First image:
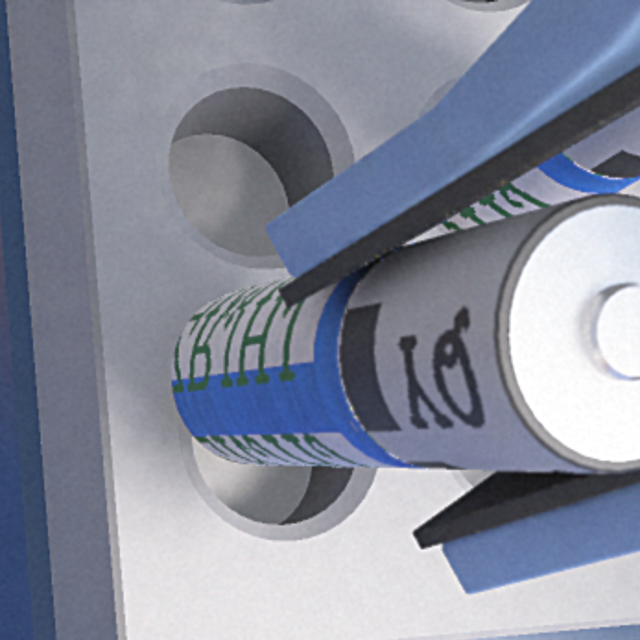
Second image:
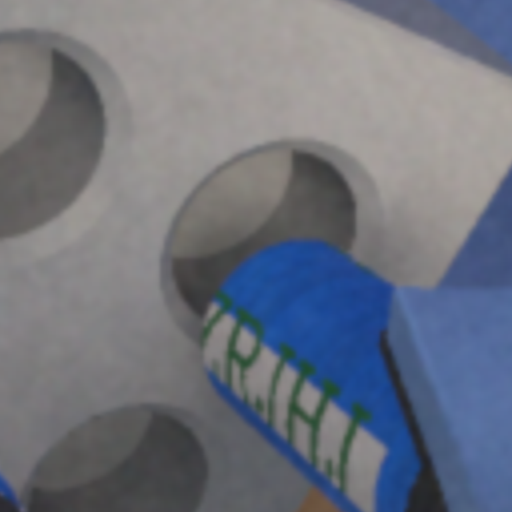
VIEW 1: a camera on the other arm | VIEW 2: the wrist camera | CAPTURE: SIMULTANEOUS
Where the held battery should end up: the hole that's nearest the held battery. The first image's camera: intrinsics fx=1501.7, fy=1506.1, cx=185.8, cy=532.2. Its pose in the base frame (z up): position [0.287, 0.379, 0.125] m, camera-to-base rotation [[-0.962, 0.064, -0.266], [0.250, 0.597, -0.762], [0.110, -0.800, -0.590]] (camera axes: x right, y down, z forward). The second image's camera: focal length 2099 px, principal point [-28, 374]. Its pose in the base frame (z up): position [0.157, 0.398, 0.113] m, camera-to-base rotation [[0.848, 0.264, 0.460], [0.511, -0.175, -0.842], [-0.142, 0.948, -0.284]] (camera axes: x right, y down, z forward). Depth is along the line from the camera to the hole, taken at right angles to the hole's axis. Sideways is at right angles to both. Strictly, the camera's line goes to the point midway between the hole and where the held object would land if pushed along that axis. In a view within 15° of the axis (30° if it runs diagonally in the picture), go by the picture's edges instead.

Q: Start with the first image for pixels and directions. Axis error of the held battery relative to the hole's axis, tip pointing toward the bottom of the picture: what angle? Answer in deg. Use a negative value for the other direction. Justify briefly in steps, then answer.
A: Tip at [251, 377]
50 mm back along its center line: [619, 333]
If it were straight, that would be at [550, 189]
The difference has a component of 160.0 px toward the bottom of the picture
At about 19.76 px/mm, that's 160.0 / 19.76 = 8.1 mm
Its tail end leans asin(8.1 / 50) = 9° that way, so its tip points toward the top of the picture
Final answer: -9
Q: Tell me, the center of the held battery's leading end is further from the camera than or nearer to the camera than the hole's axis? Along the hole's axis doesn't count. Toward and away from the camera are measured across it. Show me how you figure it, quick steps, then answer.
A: The first image: tip at [251, 377], hole at [282, 434]
The second image: tip at [288, 329], hole at [273, 250]
Let g be the gap along the axis, d the offset away from the first image's camera, and s the offset downward in the first image
s ≈ -5.4 mm
In the first image it looks -0.3 mm out along the axis: 0.35 g + 0.93 d + 0.06 s = -0.3
In the second image it looks 5.2 mm out along the axis: 0.61 g - 0.53 d - 0.59 s = 5.2
Solving: g = 2.5 mm, d = -0.9 mm
Final answer: nearer
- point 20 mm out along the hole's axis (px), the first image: [371, 392]
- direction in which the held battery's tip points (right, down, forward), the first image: [-0.34, -0.05, 0.94]
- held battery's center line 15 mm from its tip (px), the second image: [381, 404]
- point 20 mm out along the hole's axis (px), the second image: [394, 389]
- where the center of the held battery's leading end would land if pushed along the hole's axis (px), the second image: [275, 313]
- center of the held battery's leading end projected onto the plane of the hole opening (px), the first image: [242, 383]
